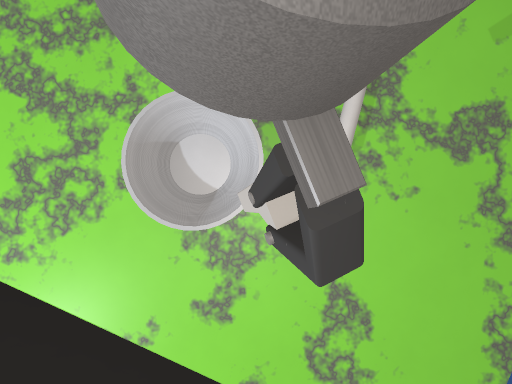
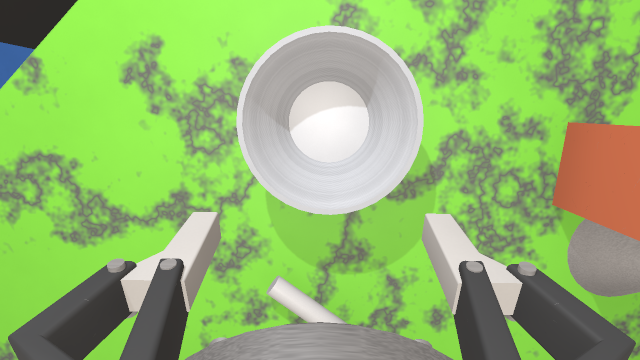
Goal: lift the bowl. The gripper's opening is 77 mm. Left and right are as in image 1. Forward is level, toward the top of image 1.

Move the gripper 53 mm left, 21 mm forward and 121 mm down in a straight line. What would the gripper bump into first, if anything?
Nothing
